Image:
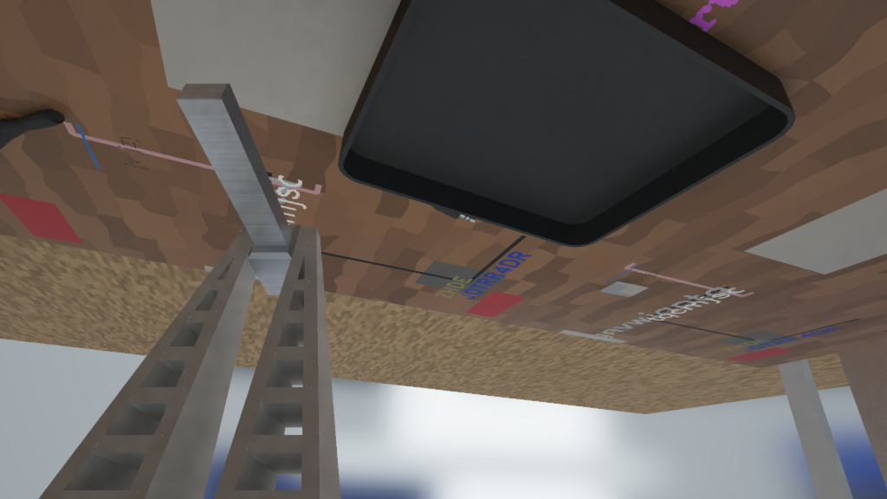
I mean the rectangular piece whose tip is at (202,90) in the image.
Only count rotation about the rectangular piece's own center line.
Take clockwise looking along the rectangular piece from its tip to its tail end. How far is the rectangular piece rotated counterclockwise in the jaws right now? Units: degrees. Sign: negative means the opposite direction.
0
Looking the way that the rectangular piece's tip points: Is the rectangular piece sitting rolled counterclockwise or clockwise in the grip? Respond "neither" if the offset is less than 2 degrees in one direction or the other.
neither
